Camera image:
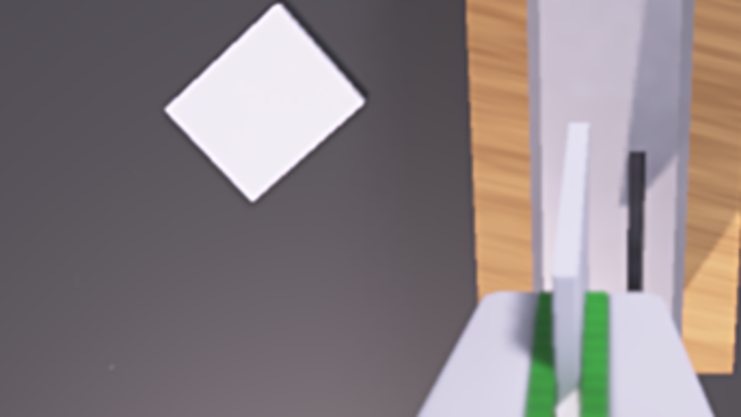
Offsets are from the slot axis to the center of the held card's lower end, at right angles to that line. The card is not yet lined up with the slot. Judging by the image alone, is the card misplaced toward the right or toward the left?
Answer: Toward the left
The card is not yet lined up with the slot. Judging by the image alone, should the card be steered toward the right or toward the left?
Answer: Toward the right
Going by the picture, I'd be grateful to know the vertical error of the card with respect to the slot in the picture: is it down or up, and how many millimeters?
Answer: Up, 6.5 mm
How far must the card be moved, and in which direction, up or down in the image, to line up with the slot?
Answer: 6.5 mm down
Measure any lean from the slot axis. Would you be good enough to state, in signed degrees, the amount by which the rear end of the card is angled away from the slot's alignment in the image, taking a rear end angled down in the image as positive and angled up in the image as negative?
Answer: +15°
